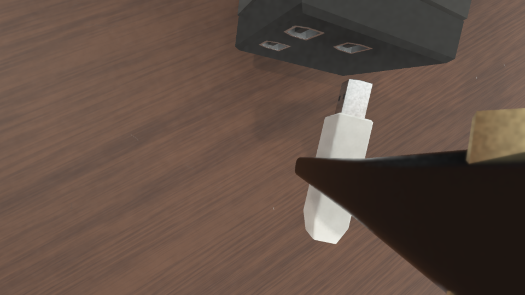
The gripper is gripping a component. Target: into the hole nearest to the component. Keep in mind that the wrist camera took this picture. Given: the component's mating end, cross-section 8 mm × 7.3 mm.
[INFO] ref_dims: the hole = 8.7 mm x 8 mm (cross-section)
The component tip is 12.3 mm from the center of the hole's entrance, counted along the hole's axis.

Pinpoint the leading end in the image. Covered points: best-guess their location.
(355, 83)
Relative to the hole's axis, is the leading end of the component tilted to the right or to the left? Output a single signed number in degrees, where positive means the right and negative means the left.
+2.6
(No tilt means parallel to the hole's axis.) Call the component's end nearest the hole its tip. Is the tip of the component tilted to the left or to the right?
The tip is tilted to the right.
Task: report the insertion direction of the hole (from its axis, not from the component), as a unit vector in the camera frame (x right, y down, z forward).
[0.14, -0.98, -0.13]
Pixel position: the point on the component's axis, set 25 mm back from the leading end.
(338, 156)
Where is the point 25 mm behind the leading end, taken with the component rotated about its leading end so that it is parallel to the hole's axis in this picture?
(342, 157)
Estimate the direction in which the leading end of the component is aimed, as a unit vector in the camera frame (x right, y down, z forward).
[0.23, -0.97, 0.00]
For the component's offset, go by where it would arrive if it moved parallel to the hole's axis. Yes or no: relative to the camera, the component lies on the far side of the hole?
No
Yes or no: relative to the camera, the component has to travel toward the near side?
No
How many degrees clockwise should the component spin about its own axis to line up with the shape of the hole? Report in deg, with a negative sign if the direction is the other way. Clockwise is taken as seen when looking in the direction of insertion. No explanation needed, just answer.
+18.9
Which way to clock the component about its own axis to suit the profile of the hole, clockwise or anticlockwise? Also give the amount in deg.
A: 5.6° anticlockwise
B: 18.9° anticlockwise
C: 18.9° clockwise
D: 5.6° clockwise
C
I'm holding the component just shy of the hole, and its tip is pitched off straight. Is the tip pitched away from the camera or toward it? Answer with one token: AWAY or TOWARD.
AWAY
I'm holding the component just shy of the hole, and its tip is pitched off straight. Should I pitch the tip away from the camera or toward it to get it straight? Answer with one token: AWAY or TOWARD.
TOWARD
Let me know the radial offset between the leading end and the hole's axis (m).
0.0056
